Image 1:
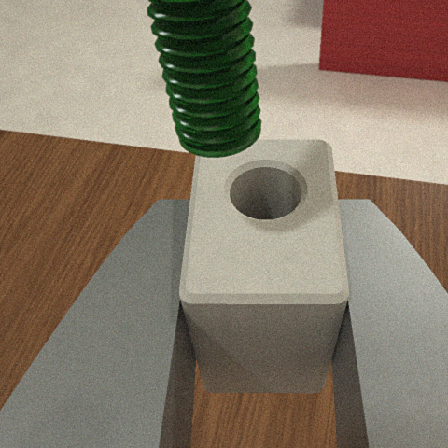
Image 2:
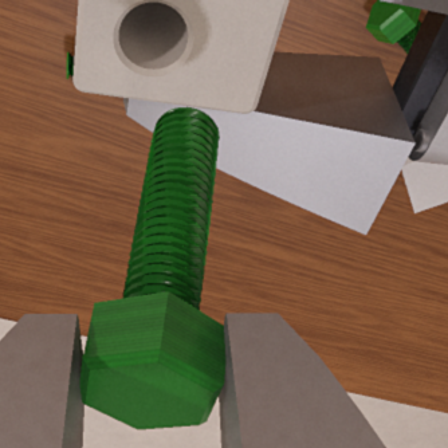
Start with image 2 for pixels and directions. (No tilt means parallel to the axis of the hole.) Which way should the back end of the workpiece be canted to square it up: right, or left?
It should be canted right.

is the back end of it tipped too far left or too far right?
left

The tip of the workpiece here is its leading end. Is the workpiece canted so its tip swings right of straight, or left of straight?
Right

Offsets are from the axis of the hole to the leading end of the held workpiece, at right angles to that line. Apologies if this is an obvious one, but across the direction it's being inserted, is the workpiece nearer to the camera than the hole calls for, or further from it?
further

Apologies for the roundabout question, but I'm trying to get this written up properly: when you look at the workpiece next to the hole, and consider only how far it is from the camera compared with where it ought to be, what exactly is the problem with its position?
It's too far from the camera

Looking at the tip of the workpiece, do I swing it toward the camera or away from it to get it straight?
Away

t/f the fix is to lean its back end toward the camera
true

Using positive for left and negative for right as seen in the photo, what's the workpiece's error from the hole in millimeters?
-5.5 mm

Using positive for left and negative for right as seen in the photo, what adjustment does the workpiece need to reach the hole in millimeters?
+5.5 mm
